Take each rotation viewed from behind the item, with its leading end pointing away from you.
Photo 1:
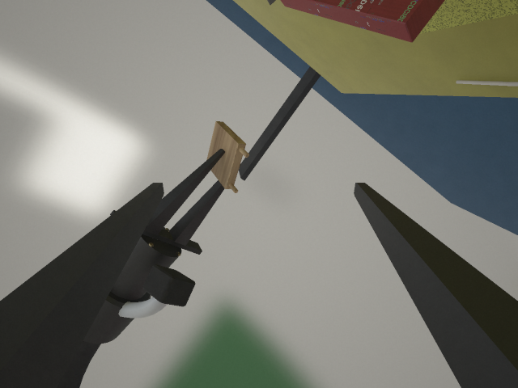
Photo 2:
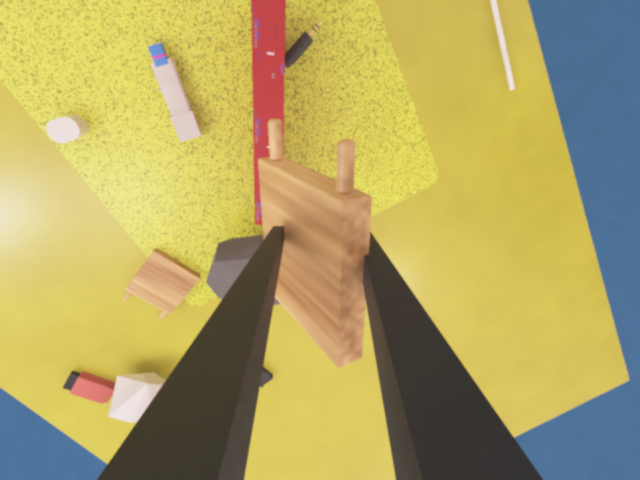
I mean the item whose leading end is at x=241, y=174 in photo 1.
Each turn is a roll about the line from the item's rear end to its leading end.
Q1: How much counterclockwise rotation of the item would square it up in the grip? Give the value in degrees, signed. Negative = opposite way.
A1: 32
